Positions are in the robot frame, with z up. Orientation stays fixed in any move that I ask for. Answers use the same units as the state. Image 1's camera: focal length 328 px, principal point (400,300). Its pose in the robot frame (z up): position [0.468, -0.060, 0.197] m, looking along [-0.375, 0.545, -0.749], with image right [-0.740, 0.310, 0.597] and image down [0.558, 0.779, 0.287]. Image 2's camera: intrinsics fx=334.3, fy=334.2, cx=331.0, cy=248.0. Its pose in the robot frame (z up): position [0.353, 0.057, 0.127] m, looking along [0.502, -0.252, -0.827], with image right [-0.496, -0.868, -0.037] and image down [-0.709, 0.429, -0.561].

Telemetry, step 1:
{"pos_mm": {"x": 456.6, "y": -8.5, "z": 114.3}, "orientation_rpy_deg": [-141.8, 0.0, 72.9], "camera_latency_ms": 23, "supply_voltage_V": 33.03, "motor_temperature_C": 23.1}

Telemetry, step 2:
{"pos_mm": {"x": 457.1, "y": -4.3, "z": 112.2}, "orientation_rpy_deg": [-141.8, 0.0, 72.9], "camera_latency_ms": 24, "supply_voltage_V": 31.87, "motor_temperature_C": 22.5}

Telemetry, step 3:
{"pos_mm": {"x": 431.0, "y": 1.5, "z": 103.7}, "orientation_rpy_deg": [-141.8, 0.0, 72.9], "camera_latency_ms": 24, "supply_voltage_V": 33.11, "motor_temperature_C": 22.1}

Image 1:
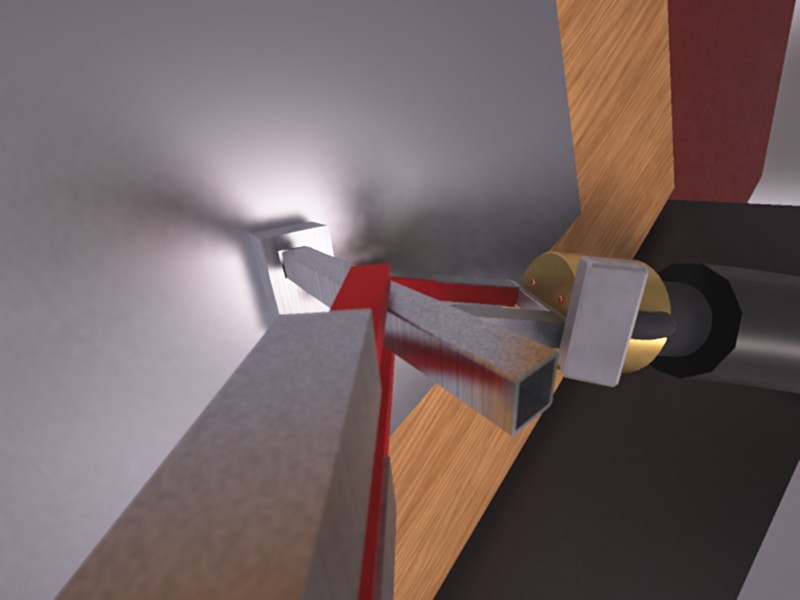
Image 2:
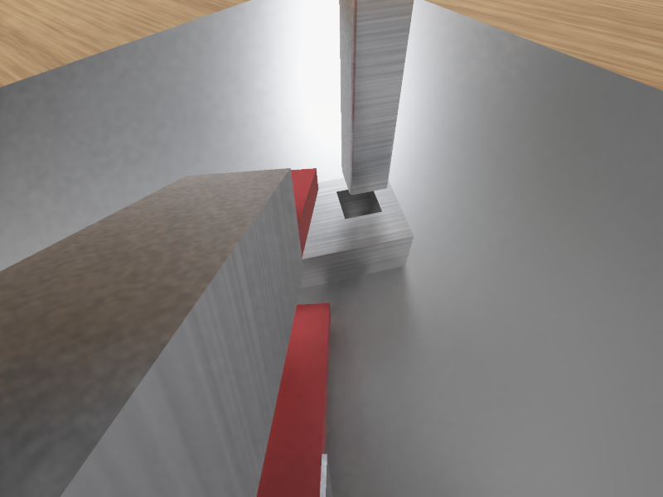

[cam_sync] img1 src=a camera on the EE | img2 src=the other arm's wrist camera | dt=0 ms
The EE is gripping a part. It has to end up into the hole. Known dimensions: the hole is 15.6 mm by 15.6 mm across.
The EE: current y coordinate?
1.5

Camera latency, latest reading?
24 ms
